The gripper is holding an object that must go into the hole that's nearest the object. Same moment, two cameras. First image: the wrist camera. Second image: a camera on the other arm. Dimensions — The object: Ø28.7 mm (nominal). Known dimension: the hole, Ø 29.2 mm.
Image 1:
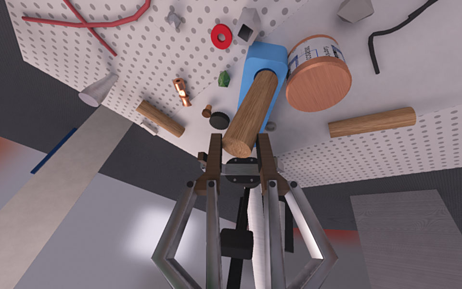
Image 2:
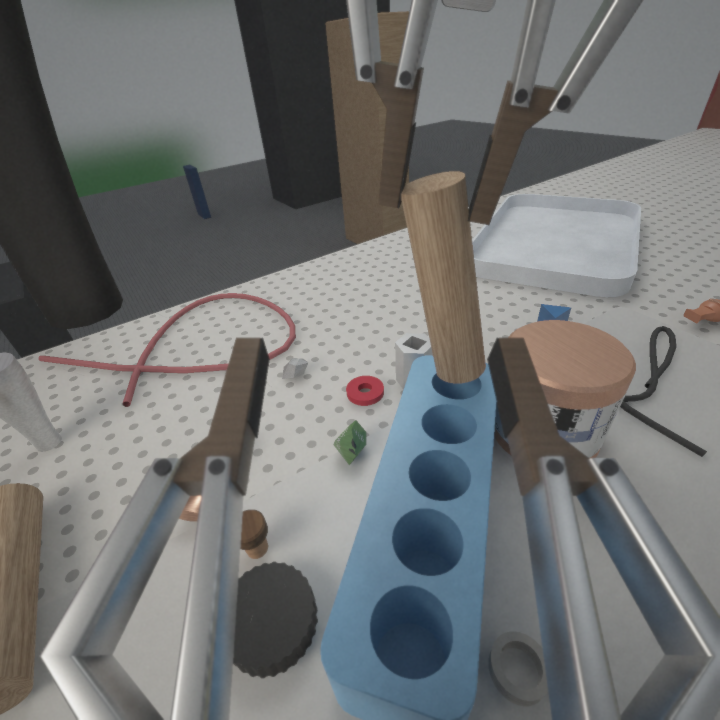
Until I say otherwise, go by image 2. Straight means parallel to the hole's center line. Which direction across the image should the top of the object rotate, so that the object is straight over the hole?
Right
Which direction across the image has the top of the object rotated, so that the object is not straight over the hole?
Left
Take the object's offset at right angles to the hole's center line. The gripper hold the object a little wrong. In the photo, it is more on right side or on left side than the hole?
Right side
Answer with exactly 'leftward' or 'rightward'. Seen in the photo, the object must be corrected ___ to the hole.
leftward
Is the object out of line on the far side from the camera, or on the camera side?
On the far side from the camera, 2.9 mm.
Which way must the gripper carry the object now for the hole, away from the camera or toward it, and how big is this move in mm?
Toward the camera, 2.9 mm.
